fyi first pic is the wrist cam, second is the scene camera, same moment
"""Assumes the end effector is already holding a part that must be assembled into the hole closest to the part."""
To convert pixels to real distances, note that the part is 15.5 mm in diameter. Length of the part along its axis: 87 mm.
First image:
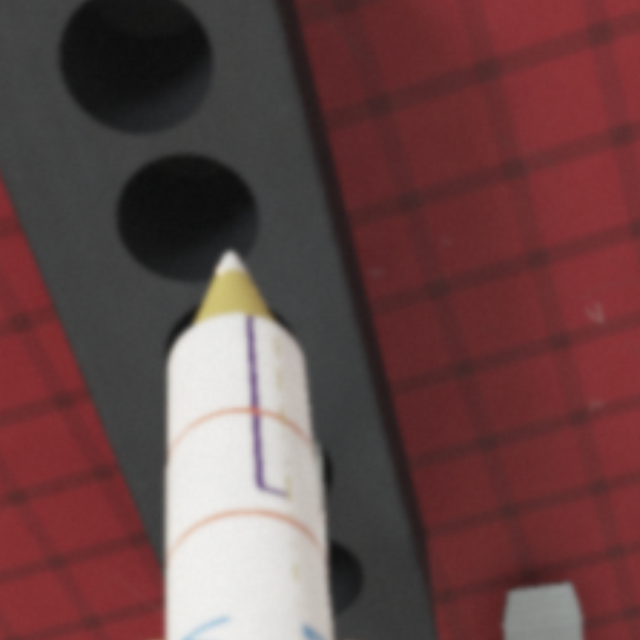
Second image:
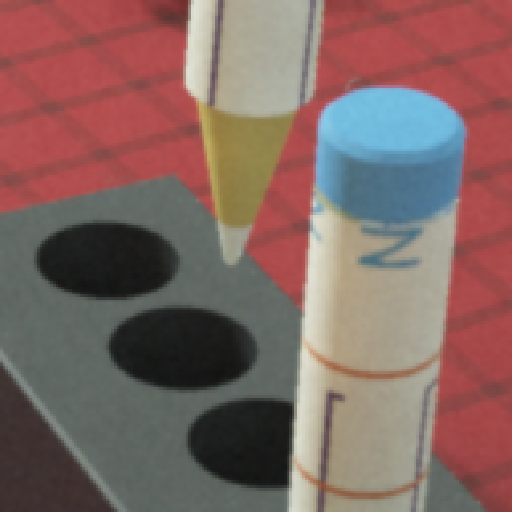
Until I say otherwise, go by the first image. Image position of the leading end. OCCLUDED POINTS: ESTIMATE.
(231, 258)
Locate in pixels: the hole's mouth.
(187, 219)
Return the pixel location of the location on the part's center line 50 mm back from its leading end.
(243, 509)
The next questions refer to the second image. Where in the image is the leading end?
(231, 261)
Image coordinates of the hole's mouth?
(183, 347)
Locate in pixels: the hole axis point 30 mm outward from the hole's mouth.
(192, 141)
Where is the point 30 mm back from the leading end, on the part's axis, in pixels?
(253, 48)
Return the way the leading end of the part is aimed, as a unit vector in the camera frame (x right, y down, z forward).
[-0.08, 0.77, 0.63]
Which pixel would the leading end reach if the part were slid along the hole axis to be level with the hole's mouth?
(226, 339)
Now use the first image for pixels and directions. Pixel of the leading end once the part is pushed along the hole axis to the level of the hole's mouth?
(232, 212)
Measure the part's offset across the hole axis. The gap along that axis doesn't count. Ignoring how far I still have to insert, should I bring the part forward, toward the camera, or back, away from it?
I should bring it back.
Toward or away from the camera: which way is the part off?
Toward the camera
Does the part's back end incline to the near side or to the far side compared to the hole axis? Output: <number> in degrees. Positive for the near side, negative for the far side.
0
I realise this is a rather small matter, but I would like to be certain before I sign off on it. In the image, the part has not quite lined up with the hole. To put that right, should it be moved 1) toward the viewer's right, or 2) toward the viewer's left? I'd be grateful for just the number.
2
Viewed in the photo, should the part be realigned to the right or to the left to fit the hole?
Left
